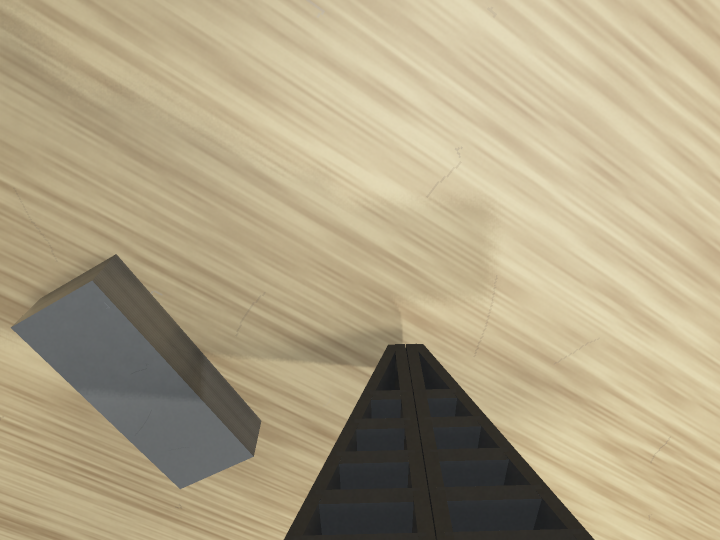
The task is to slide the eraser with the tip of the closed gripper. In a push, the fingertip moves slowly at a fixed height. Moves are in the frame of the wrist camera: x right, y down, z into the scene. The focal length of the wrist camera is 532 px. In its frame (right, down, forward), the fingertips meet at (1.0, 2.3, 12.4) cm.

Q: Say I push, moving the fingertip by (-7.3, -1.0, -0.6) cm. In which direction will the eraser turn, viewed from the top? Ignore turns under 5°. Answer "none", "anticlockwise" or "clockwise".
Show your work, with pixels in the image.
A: The push goes from (404, 368) to (78, 330).
In the image, it goes mostly left.
The center of mass is at (150, 379).
The push's line passes above the center of mass.
Pushing left, above the center of mass, turns it counterclockwise.
Answer: anticlockwise

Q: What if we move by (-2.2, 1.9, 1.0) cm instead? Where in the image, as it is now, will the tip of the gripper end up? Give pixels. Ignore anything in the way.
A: (312, 434)

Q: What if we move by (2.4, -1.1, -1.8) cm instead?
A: (535, 330)

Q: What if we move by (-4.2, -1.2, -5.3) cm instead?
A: (122, 348)
